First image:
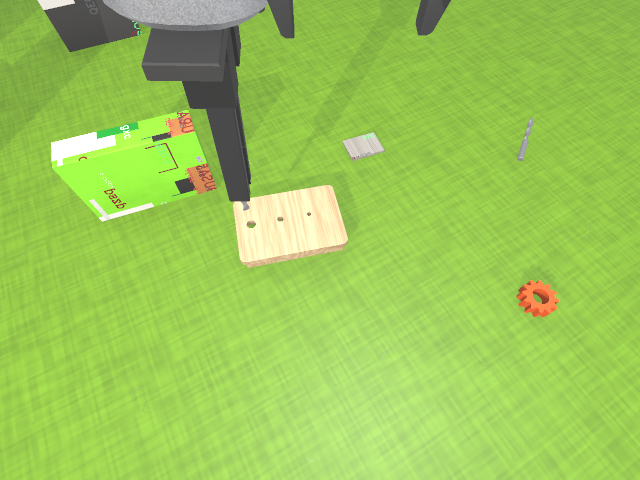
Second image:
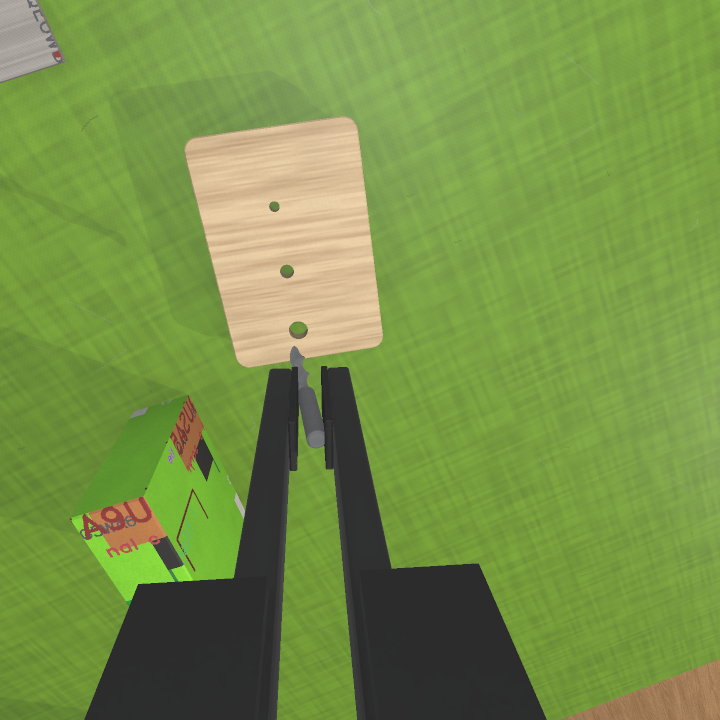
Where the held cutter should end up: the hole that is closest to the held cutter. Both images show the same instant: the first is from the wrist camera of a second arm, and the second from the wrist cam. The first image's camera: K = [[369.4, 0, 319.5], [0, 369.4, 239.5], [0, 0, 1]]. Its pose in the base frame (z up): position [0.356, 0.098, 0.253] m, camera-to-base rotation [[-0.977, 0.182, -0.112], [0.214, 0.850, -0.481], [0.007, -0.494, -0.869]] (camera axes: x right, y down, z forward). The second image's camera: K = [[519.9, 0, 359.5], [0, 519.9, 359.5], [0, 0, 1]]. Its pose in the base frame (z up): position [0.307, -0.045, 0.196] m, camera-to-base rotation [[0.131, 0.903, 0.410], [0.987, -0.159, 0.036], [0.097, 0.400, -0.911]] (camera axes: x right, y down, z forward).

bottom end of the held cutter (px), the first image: (246, 208)
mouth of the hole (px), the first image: (251, 224)
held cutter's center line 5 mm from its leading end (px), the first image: (245, 205)
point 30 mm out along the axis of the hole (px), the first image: (244, 201)
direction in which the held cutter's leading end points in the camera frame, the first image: [-0.02, 0.40, 0.92]
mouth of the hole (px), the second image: (298, 330)
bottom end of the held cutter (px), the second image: (296, 352)
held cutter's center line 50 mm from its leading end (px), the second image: (314, 428)
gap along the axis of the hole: 20 mm
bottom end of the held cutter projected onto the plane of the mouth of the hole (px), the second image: (296, 331)
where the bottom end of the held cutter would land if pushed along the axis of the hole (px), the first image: (250, 223)

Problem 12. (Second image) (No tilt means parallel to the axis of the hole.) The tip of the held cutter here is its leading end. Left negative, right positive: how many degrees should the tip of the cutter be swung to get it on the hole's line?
6.0°

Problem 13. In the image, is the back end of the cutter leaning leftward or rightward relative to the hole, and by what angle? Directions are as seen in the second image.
Rightward, 6.0°

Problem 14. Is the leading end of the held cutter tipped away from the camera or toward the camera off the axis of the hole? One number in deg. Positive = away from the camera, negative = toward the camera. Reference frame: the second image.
0.7

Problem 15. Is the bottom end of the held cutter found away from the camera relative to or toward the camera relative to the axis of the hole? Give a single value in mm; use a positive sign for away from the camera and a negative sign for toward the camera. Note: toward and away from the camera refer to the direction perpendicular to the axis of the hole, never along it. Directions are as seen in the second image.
1

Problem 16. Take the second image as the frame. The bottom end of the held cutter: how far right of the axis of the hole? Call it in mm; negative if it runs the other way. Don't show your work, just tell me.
-1

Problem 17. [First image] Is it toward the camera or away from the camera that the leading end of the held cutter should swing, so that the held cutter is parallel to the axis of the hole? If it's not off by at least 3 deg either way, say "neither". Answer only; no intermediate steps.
toward
